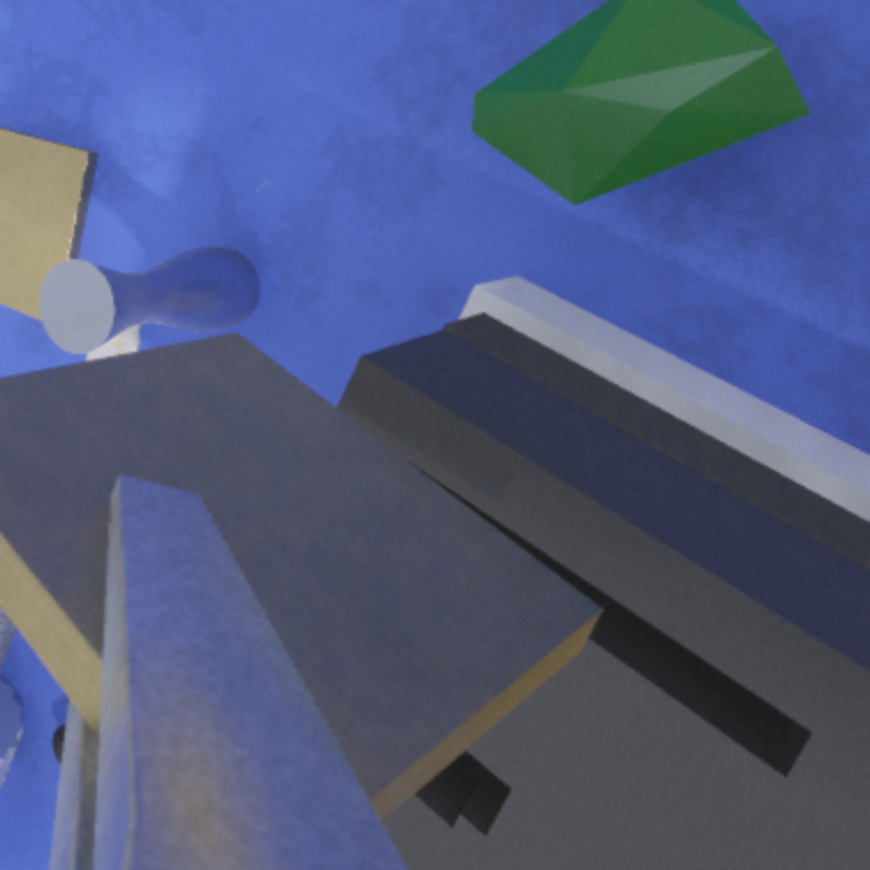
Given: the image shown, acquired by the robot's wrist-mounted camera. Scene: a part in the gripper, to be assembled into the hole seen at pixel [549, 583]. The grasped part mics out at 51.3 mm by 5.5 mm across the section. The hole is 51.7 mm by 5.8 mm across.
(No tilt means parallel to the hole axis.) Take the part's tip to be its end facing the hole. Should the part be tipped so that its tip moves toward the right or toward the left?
Its tip should move toward the left.
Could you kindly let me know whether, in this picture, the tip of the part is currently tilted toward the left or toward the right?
The tip is tilted toward the right.
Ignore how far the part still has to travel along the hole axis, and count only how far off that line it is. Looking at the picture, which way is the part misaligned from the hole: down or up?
Up
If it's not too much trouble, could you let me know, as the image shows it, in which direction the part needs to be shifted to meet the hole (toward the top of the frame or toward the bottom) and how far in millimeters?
Toward the bottom of the frame, 13 mm
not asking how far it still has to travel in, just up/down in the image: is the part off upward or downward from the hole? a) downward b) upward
b
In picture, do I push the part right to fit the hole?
Yes
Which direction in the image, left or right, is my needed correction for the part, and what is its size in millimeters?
Right, 15 mm
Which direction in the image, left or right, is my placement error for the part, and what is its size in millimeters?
Left, 15 mm
